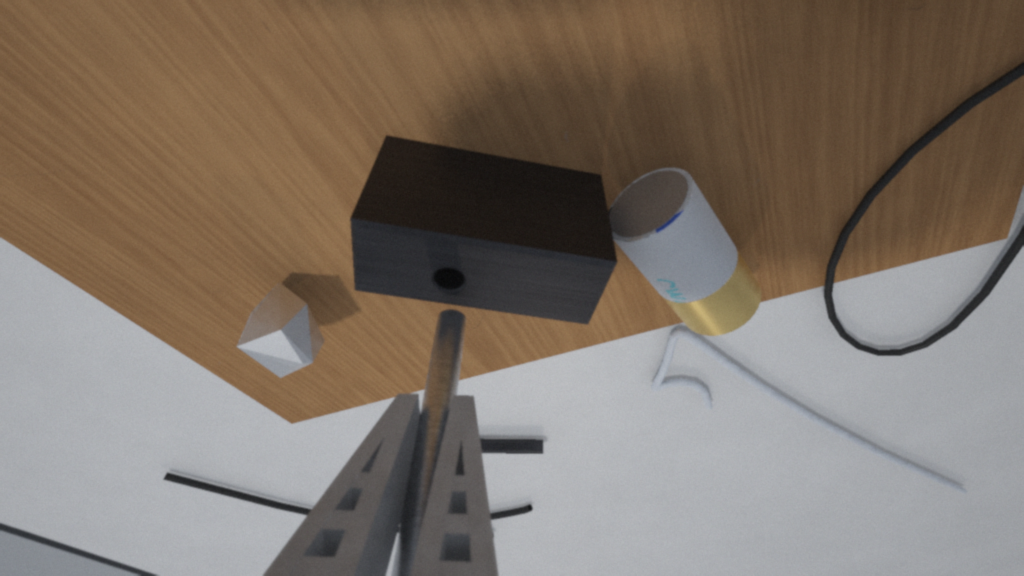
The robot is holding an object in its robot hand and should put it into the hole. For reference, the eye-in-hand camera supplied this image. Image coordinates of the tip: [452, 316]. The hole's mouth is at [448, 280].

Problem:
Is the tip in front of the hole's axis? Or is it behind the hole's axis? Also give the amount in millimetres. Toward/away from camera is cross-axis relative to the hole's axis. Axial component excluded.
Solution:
8 mm behind

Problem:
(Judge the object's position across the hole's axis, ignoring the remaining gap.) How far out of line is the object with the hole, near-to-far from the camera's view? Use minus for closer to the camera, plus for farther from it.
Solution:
+8 mm
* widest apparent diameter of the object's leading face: 23 px
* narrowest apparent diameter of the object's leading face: 15 px
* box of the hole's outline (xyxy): [433, 269, 464, 291]
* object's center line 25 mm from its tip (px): [439, 404]
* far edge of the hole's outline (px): [447, 290]
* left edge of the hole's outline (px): [433, 277]
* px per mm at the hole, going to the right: 4.1
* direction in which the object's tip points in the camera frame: [0.03, -0.71, 0.70]

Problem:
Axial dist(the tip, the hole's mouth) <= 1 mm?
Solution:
no
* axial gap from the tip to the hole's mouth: 4 mm
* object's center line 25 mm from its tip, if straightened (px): [439, 404]
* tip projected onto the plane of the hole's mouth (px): [454, 303]
